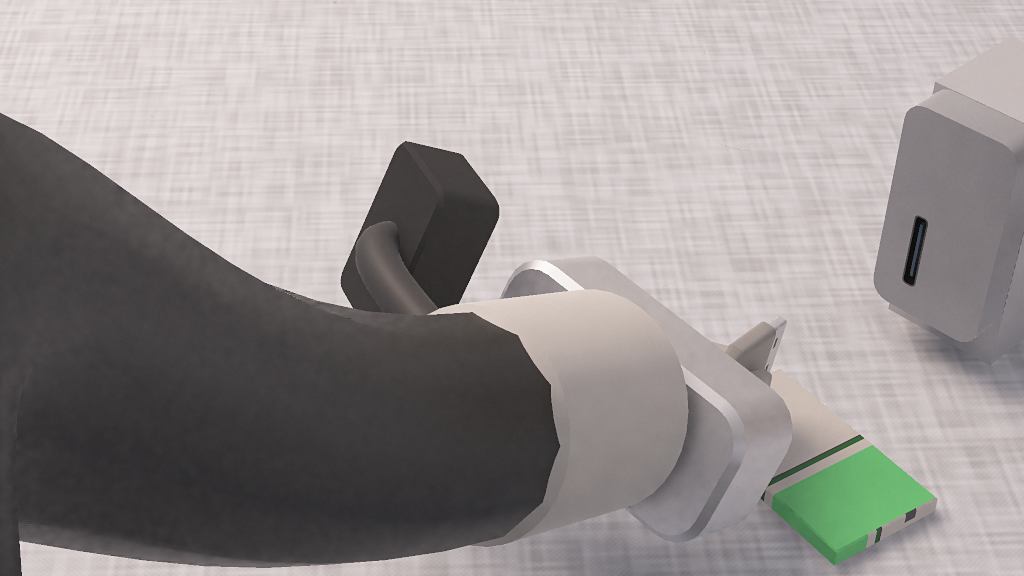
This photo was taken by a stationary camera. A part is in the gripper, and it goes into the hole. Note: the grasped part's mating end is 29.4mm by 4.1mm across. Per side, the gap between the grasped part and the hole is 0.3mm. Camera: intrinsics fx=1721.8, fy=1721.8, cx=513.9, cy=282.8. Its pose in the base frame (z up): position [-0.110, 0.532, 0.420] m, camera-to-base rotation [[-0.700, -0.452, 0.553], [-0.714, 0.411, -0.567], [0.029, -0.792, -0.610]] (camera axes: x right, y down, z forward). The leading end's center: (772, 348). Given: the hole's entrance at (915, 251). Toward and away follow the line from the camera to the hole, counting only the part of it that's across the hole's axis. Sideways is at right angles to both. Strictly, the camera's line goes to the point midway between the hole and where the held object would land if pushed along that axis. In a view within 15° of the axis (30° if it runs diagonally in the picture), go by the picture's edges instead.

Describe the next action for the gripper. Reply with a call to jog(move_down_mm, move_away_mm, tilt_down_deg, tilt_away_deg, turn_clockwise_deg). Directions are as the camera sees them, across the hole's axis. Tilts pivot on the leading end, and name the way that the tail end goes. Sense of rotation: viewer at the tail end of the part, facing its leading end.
jog(0.3, -12.5, -1, 4, -7)
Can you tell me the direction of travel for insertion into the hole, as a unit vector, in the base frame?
[0.00, -1.00, 0.00]
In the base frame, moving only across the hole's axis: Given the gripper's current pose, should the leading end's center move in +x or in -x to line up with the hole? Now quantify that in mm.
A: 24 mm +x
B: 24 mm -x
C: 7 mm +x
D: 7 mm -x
D
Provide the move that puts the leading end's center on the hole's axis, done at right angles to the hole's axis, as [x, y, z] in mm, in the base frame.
[-7.2, 0.0, 10.2]
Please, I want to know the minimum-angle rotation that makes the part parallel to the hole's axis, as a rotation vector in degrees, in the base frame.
[-3, 0, -4]
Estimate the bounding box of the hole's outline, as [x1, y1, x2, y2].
[903, 215, 927, 286]
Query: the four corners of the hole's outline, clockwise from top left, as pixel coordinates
(916, 215), (927, 221), (913, 286), (903, 280)
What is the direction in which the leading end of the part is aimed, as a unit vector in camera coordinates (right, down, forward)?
[0.67, -0.40, 0.63]
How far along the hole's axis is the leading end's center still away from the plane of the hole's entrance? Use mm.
73 mm
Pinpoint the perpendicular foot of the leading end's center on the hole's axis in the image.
(792, 335)
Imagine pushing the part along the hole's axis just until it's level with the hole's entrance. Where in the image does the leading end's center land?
(894, 264)
